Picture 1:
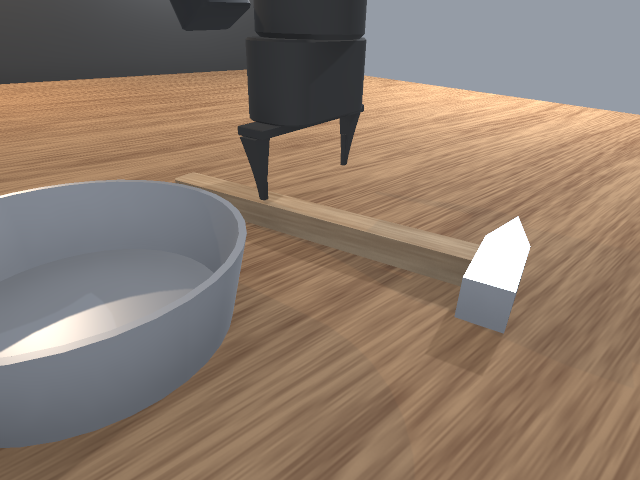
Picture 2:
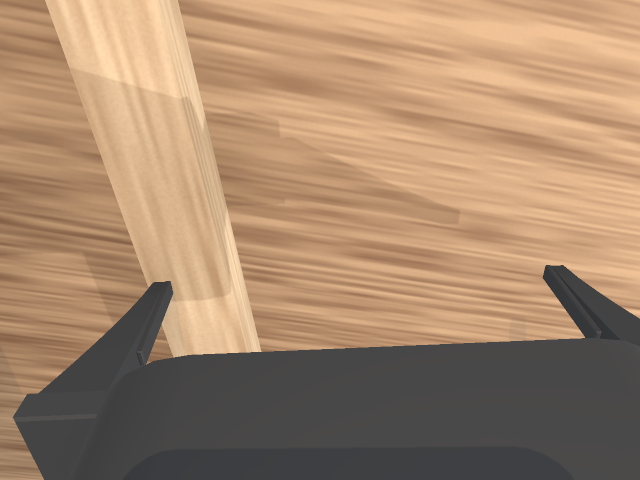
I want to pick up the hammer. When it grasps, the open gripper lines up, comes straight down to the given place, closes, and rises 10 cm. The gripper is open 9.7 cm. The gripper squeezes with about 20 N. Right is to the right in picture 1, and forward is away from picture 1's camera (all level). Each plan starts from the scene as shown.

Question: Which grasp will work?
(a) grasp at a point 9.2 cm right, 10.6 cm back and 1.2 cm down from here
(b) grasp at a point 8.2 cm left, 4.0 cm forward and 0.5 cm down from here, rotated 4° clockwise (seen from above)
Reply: (a)

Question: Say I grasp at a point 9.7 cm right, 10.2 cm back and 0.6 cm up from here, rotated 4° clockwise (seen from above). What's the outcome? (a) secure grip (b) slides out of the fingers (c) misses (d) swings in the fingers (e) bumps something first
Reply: c

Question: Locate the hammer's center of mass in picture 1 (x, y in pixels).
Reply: [464, 262]

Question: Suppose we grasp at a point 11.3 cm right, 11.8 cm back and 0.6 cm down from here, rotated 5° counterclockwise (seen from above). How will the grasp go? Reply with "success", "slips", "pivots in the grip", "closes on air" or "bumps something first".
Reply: slips

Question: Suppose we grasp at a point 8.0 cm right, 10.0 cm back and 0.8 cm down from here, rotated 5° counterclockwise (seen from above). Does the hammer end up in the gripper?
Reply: Yes.

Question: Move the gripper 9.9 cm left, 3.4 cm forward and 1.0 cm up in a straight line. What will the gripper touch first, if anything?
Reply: Nothing

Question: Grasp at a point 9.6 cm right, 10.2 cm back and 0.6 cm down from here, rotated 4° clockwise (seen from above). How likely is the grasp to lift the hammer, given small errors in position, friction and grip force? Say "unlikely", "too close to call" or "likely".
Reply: likely

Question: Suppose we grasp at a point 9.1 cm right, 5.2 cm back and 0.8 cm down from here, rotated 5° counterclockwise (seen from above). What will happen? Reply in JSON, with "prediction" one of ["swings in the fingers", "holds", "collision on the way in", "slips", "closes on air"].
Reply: {"prediction": "collision on the way in"}

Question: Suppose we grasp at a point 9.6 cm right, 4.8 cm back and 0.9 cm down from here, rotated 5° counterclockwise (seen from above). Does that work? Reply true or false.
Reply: false

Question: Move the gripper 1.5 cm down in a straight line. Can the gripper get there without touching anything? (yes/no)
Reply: no

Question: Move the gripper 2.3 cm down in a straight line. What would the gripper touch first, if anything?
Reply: The hammer

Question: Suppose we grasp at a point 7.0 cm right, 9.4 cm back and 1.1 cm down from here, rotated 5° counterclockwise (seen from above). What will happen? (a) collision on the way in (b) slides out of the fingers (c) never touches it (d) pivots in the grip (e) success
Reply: e
